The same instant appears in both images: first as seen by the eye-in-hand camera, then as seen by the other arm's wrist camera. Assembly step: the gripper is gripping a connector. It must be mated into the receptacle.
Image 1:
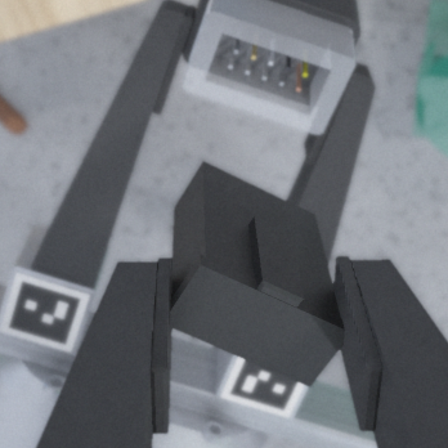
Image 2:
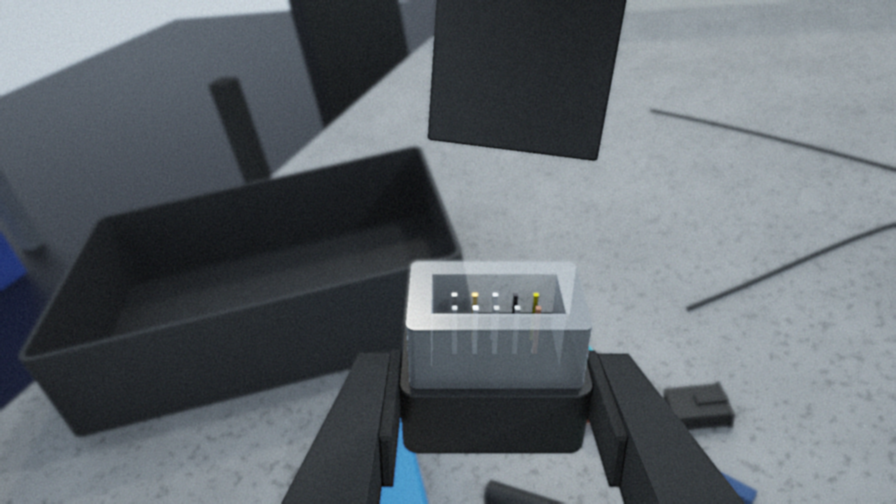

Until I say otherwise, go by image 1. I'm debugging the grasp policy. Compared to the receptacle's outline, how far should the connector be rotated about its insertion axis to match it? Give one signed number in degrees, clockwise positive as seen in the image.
-11.0°

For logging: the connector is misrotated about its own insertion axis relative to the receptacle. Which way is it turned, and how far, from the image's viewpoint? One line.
clockwise 11.0 degrees

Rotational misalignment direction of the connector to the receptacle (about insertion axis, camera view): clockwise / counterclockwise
clockwise

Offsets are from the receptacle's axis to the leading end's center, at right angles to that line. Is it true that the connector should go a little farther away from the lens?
No

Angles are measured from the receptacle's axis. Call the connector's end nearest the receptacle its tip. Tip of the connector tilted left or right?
Left

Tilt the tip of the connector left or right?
Right

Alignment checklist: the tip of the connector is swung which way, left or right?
left

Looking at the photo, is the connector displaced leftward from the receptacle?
Yes

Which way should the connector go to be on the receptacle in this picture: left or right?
right

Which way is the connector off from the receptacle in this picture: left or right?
left

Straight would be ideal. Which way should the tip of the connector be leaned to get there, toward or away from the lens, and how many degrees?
Toward the lens, 7.5°

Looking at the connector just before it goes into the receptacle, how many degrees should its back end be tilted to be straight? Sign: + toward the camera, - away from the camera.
-7.5°

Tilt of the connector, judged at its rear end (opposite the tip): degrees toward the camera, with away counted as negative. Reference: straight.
7.5°

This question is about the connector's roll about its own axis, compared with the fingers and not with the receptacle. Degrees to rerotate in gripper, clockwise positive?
-28.9°

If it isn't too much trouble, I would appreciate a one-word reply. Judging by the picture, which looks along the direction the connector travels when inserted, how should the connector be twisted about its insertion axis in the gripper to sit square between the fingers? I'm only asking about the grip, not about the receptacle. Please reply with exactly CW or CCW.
CCW
